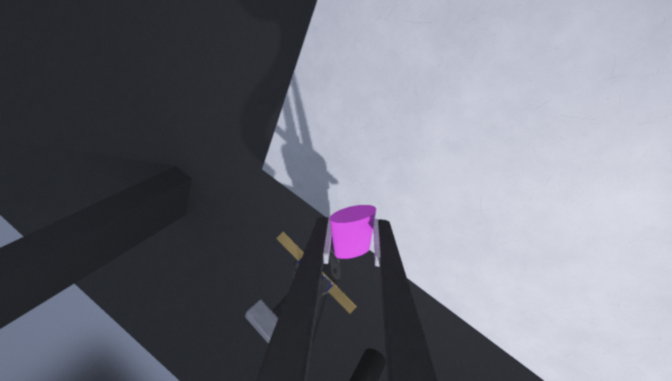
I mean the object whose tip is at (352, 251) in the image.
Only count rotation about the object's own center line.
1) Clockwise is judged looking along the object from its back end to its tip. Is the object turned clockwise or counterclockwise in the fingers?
Counterclockwise
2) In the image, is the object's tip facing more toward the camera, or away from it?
Away
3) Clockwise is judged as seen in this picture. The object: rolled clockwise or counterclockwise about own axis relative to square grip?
Counterclockwise
